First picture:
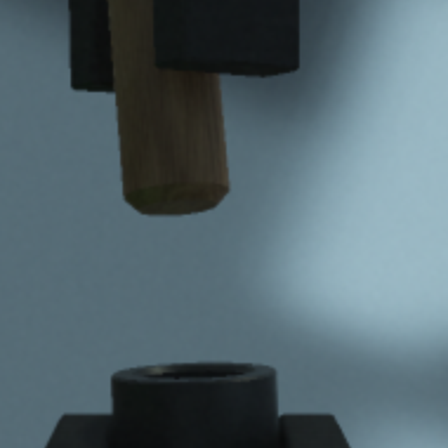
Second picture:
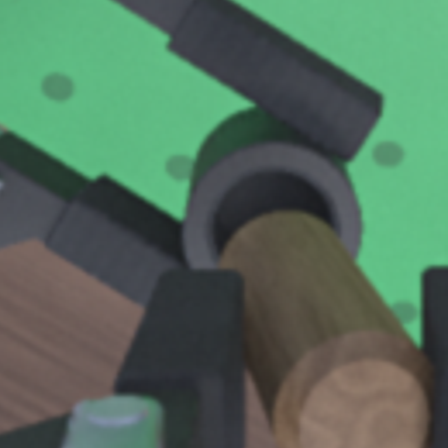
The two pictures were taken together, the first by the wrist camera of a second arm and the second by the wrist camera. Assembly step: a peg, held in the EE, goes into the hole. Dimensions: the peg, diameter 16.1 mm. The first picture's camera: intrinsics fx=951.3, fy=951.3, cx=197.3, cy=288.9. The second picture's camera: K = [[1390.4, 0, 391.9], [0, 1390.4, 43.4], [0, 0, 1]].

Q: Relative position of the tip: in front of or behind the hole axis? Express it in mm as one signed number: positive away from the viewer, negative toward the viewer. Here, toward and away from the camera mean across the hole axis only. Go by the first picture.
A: 0
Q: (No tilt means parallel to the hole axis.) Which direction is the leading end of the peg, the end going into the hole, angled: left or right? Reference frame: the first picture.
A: right
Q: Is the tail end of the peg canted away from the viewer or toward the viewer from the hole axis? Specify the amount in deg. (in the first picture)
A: 8.0 deg away
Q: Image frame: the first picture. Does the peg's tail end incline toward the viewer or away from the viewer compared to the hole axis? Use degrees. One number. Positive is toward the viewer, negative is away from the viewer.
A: -8.0
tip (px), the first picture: (178, 207)
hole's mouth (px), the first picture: (194, 371)
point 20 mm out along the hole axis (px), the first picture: (189, 238)
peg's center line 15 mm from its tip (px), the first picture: (169, 110)
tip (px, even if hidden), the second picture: (280, 271)
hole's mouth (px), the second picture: (273, 230)
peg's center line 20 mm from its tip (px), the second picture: (312, 328)
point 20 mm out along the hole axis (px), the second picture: (276, 273)
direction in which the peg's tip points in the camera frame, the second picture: [-0.25, -0.15, 0.96]
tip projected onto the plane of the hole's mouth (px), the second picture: (276, 219)
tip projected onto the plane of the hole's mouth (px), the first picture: (183, 371)
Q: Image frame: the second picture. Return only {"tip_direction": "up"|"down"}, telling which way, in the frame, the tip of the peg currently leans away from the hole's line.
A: {"tip_direction": "up"}
